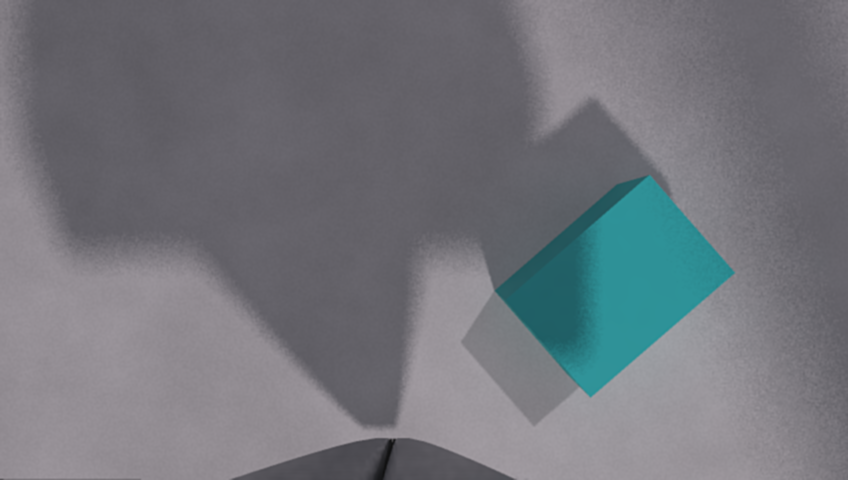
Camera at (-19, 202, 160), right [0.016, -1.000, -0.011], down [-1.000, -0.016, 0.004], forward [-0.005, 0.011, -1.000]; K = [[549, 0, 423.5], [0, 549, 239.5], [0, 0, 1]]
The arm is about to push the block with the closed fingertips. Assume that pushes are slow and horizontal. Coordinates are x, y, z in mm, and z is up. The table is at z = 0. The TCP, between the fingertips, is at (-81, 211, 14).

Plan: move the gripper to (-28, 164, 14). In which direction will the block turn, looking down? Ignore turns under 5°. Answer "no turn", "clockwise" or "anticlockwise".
clockwise
